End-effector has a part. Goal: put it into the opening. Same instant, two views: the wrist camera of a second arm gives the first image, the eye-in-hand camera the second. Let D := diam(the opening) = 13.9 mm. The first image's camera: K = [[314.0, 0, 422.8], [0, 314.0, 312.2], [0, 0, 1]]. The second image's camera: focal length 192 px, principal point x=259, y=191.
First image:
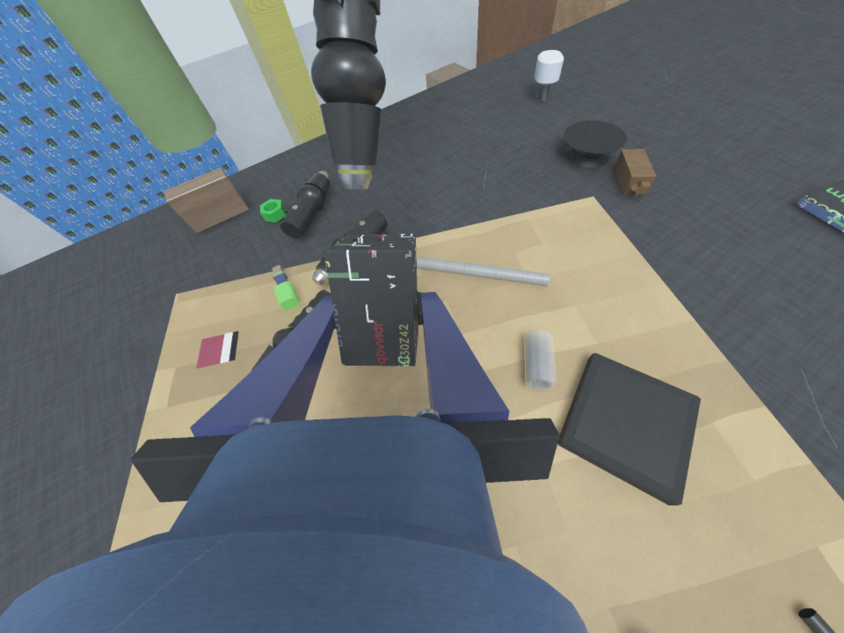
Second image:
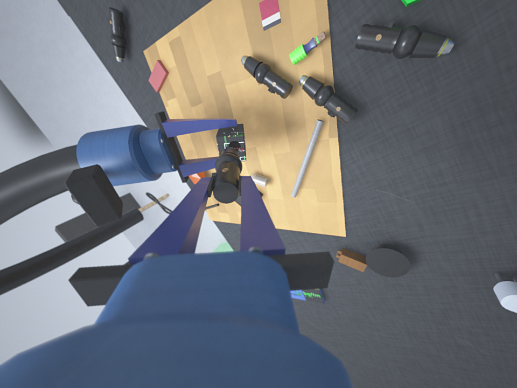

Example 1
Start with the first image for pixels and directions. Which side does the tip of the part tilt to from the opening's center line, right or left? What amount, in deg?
Left, 2°
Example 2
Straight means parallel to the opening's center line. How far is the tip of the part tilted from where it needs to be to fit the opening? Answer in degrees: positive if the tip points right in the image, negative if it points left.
-2°
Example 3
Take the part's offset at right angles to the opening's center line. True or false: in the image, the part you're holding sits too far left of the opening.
True
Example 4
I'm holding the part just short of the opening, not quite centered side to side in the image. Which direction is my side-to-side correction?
Rightward.
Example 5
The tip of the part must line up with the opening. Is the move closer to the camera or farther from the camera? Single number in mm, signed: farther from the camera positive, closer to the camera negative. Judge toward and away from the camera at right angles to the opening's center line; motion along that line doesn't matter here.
3
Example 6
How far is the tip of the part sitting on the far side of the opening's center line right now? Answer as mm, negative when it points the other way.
-3
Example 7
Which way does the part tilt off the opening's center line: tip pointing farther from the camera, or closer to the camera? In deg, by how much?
0°
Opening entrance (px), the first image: x=368, y=239
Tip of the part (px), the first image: x=356, y=188
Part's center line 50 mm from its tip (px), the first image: x=345, y=21
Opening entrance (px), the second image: x=234, y=146
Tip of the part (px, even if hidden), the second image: x=230, y=151
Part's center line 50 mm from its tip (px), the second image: x=227, y=175
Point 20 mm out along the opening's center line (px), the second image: x=234, y=153
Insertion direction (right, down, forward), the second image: [-0.08, -0.54, 0.84]
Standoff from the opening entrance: 20 mm
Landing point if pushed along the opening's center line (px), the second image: x=231, y=144
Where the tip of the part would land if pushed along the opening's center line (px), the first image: x=361, y=241
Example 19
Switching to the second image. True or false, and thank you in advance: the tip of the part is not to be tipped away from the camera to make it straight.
False
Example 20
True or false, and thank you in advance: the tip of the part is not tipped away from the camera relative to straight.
True
